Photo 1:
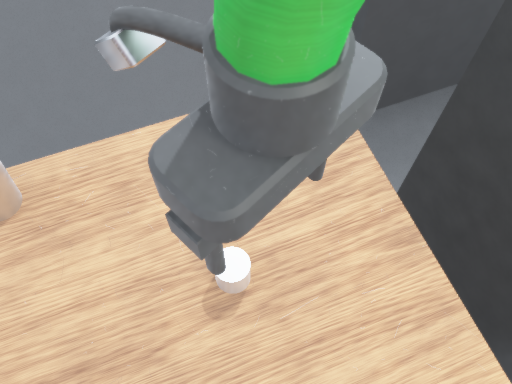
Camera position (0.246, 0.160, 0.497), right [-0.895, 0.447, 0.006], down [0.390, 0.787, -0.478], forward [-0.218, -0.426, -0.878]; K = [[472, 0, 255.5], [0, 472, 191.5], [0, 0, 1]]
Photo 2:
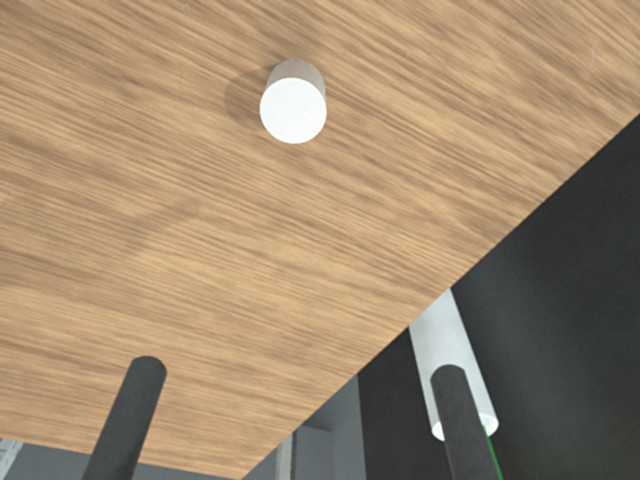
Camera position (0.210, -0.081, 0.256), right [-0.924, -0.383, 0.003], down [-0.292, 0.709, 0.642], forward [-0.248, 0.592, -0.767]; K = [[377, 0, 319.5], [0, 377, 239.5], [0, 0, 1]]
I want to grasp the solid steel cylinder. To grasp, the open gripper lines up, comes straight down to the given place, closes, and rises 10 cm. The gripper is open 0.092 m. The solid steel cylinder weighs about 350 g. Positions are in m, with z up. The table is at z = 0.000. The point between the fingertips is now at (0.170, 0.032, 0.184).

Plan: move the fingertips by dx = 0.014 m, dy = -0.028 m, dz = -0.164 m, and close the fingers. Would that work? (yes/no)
yes
